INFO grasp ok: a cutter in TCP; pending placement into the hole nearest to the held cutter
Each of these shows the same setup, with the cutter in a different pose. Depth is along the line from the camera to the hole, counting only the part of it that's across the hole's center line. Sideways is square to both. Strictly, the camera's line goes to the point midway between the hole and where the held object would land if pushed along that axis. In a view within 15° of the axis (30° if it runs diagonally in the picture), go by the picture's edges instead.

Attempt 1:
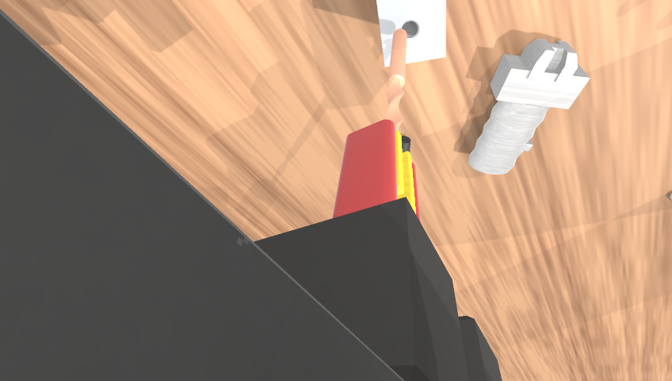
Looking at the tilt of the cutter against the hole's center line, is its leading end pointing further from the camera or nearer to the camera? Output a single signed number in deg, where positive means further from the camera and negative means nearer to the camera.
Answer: -4
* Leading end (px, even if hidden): [399, 35]
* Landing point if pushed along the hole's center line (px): [399, 30]
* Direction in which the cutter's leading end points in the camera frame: [0.17, -0.76, 0.62]
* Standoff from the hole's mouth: 4 mm

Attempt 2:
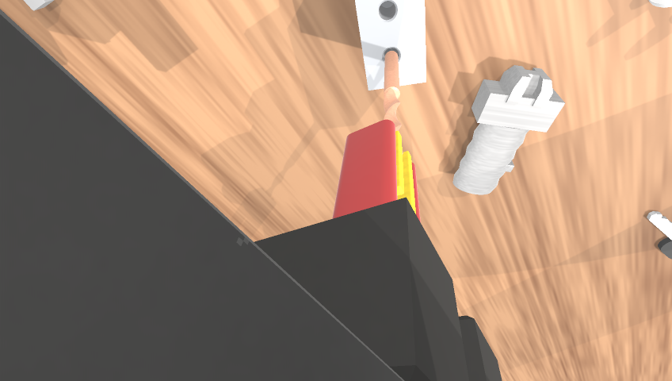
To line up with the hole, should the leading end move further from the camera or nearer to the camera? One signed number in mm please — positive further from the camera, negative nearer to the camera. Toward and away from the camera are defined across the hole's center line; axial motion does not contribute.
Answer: 0
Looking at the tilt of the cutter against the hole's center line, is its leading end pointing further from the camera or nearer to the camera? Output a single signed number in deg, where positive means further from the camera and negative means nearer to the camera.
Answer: 0
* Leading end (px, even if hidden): [391, 56]
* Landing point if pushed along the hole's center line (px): [391, 56]
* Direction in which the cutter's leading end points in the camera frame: [0.13, -0.68, 0.72]
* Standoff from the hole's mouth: 0 mm

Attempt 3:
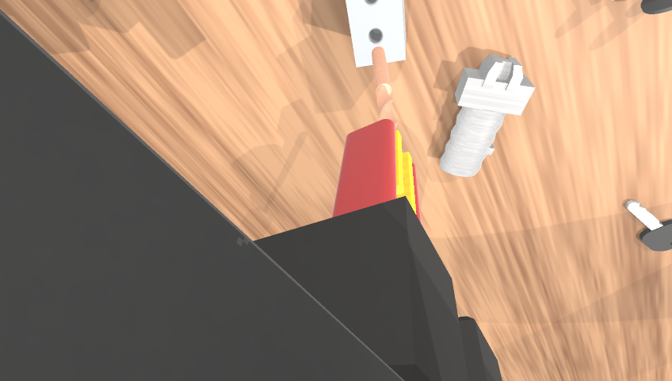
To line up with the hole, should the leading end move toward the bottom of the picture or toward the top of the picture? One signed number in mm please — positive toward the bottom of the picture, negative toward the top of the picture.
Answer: 1
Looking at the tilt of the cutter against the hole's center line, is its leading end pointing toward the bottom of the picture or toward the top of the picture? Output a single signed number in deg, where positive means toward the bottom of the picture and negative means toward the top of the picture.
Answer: -4
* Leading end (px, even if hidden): [378, 52]
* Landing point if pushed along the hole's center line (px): [382, 33]
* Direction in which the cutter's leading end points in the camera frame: [0.05, -0.70, 0.72]
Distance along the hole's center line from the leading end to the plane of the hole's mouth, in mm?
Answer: Can't tell exactly from nearly end-on: about 18 to 32 mm. A look from the side would help.

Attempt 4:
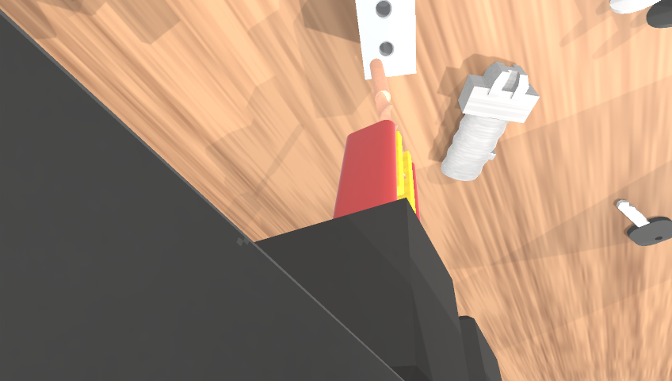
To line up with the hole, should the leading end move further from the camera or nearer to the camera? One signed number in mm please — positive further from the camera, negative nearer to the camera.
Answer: 1
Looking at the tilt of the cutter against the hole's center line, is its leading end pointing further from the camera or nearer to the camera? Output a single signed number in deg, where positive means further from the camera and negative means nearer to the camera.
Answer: 3
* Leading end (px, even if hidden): [376, 64]
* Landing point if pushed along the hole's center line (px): [377, 46]
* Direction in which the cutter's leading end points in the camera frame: [0.04, -0.65, 0.76]
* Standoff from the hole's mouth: 18 mm

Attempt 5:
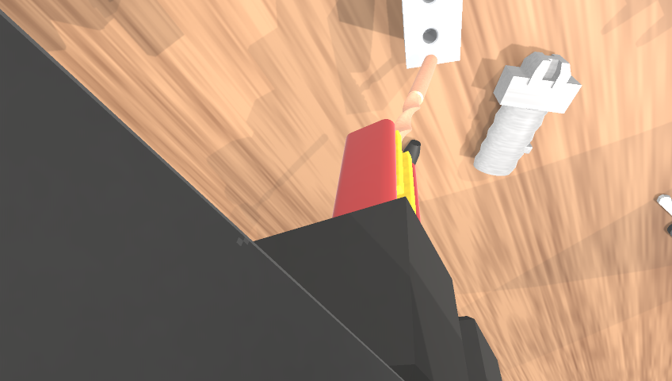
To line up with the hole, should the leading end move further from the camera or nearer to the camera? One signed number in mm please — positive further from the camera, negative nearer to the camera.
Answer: 0
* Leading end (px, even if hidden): [430, 60]
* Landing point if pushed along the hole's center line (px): [425, 39]
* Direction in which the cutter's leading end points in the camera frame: [0.36, -0.65, 0.67]
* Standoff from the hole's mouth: 23 mm
